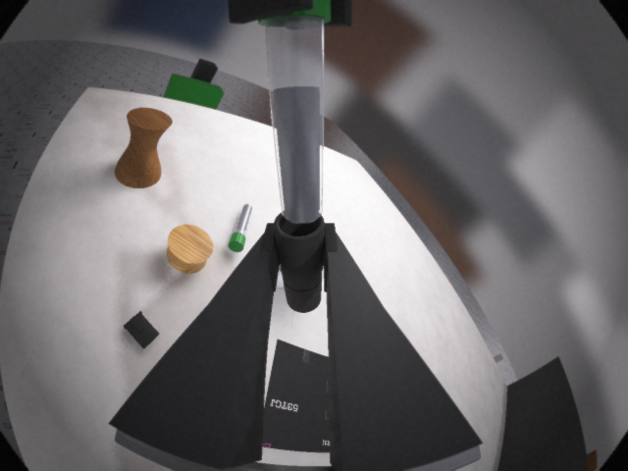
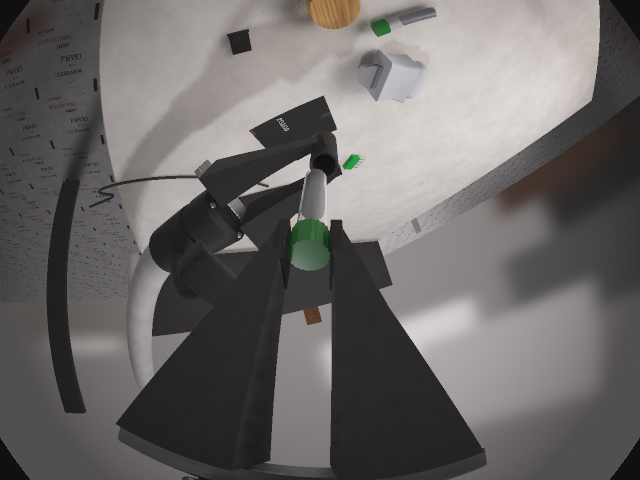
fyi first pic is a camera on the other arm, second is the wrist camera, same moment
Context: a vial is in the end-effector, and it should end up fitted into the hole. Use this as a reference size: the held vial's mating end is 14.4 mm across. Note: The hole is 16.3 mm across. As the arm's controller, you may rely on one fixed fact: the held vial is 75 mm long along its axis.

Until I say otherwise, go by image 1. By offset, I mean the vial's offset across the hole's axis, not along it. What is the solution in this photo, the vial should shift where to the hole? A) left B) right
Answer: A

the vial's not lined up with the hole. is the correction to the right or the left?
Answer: to the left

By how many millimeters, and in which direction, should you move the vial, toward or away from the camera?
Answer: 7.1 mm away from the camera

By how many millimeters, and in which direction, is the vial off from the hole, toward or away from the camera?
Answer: 7.1 mm toward the camera

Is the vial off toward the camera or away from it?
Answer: toward
